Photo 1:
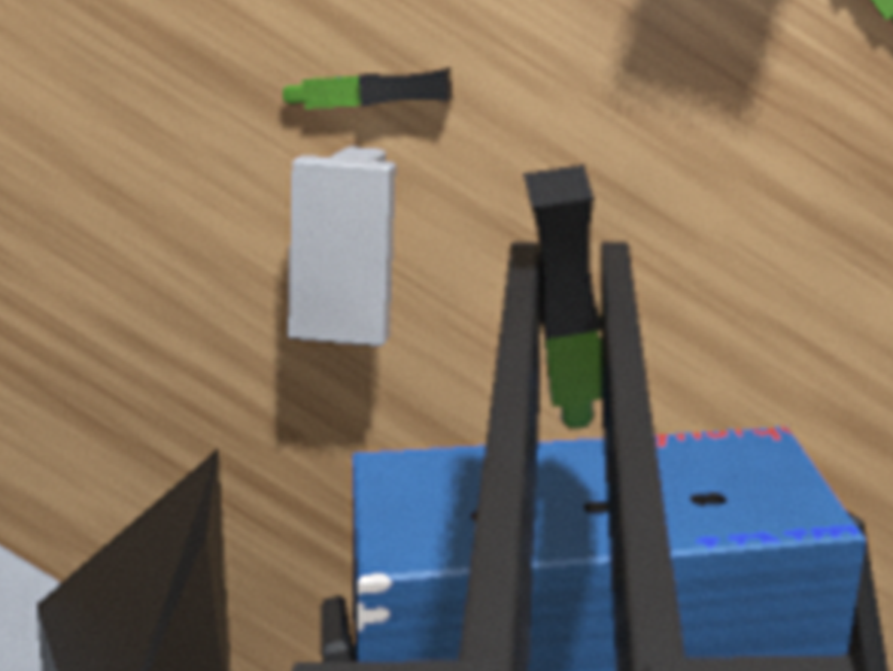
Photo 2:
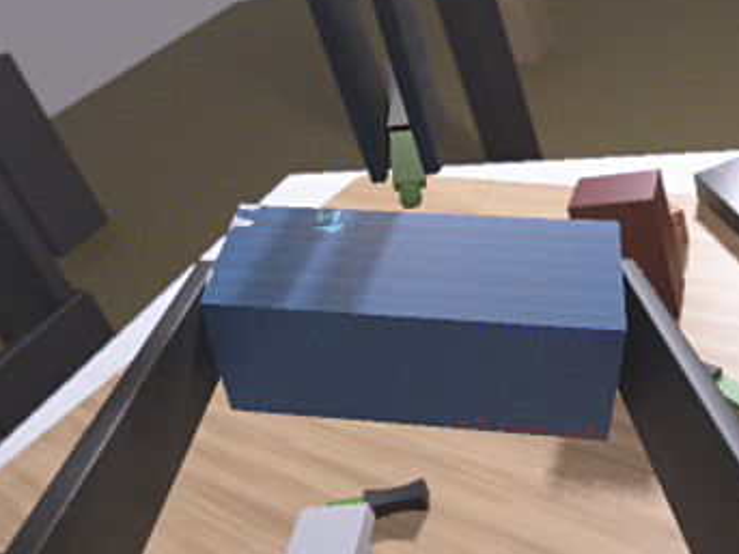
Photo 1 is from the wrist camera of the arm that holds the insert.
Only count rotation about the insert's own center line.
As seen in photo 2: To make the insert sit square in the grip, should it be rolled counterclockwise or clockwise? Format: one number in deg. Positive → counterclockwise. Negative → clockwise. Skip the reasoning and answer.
9

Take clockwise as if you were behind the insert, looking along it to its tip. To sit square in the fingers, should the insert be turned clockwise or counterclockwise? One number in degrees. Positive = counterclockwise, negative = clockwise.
-9
